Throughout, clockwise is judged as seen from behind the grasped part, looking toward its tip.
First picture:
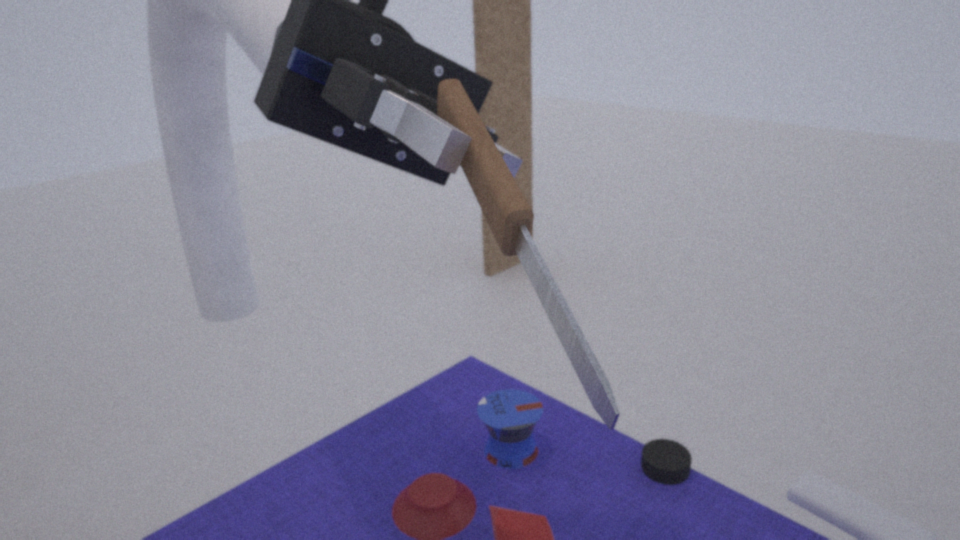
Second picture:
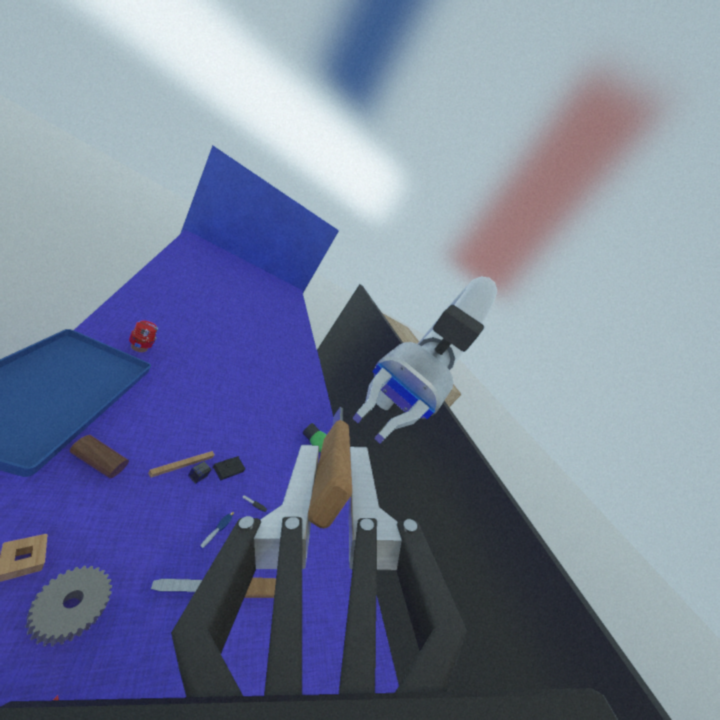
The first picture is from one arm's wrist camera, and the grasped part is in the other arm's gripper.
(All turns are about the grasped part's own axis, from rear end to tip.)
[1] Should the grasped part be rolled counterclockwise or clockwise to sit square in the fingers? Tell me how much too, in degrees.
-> Counterclockwise, 31°

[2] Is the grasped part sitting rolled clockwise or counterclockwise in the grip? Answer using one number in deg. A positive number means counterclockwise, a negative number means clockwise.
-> -31
